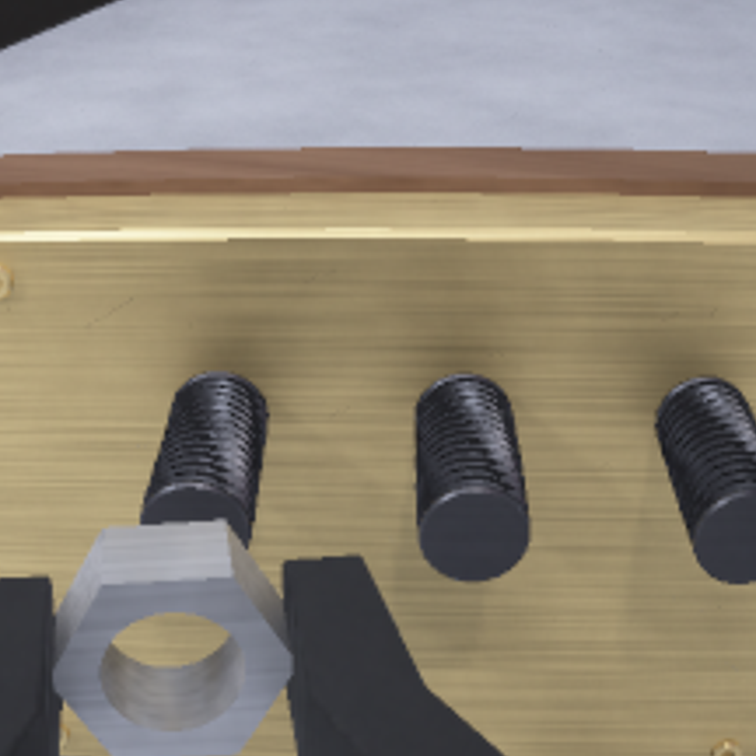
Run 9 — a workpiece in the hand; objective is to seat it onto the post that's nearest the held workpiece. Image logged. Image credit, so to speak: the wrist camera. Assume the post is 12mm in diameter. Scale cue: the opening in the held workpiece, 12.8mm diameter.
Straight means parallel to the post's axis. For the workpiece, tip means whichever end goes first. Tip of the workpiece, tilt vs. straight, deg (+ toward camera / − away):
-6°

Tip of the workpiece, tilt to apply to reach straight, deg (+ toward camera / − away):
6°

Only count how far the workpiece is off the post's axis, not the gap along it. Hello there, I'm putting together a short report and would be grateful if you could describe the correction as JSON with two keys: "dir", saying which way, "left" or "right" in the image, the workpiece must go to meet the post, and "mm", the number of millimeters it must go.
{"dir": "right", "mm": 1}

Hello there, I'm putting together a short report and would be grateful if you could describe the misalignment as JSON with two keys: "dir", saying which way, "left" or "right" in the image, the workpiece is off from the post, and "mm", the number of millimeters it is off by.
{"dir": "left", "mm": 1}

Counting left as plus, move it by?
-1 mm

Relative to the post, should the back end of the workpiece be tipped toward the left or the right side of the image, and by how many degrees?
Toward the left side, 9 degrees

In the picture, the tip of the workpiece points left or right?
left
